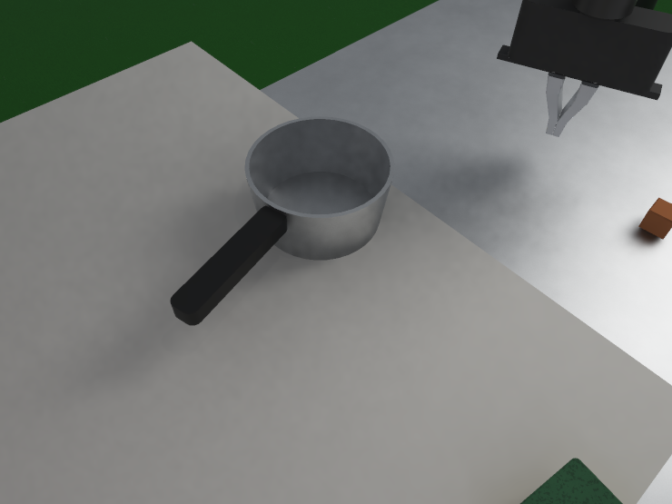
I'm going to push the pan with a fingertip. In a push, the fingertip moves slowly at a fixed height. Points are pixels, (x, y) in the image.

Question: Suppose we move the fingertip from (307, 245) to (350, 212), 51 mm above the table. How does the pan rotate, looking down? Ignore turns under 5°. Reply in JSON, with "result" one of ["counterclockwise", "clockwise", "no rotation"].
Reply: {"result": "counterclockwise"}
